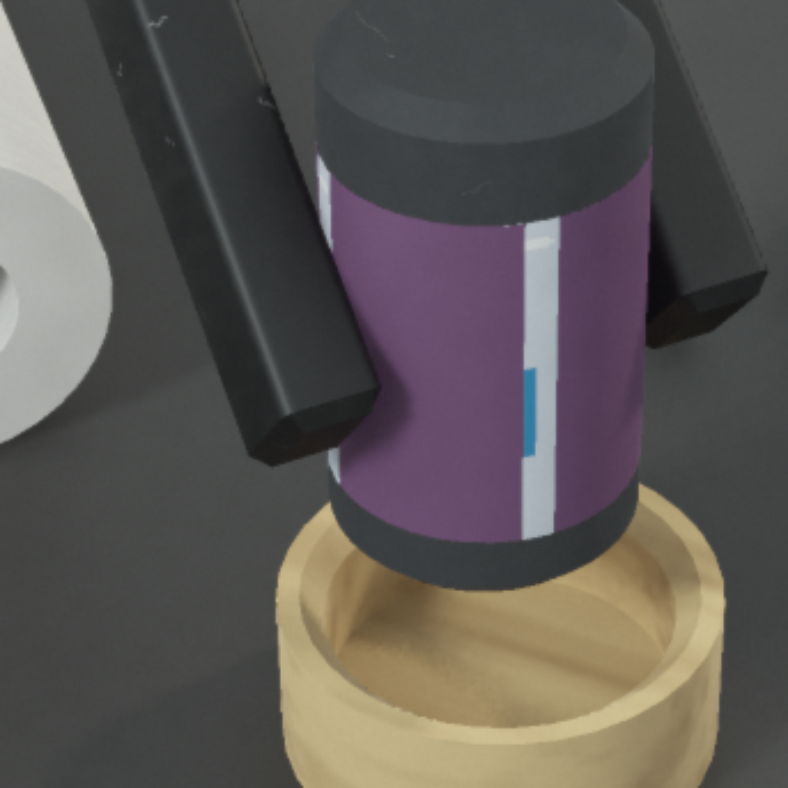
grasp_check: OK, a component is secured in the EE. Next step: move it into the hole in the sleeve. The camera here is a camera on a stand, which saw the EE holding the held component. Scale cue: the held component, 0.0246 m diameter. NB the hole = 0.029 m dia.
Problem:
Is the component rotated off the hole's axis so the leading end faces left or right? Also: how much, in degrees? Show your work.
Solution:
Leading end at (483,507)
30 mm back along its center line: (484,193)
If it were straight, that would be at (483,193)
The difference has a component of 0.6 px right
At about 13.45 px/mm, that's 0.6 / 13.45 = 0.0 mm
Its rear end leans asin(0.0 / 30) = 0° that way
Final answer: 0°
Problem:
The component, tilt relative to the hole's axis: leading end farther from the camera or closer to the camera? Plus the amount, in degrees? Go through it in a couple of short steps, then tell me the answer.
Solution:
If it were straight, the component would be seen about 51° from end-on
It's seen about 51° from end-on
Its rear end leans 51 - 51 = 0°
Final answer: 0°
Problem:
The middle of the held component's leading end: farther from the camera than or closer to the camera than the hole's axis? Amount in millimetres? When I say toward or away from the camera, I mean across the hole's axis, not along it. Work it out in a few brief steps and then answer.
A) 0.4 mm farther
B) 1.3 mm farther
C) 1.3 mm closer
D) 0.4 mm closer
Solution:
Leading end at (483,507), hole at (500,589)
Gap along the axis ≈ 9.7 mm
Pushed straight in, it lands at (483,599)
Its miss has a component of 10.6 px closer to the camera
Scale that way ≈ 8.0 px/mm
Offset = 10.6 / 8.0 = 1.3 mm
Final answer: C
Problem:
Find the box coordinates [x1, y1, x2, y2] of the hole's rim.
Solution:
[325, 479, 676, 709]
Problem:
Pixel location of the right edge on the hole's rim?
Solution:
(676,589)
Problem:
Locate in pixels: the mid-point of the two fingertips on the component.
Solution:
(518,380)
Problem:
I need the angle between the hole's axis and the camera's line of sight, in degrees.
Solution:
49
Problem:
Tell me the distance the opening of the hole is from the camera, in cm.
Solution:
25.4 cm
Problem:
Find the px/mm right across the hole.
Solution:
12.2
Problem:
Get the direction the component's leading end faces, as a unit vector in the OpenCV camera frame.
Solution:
[0.00, 0.82, 0.57]
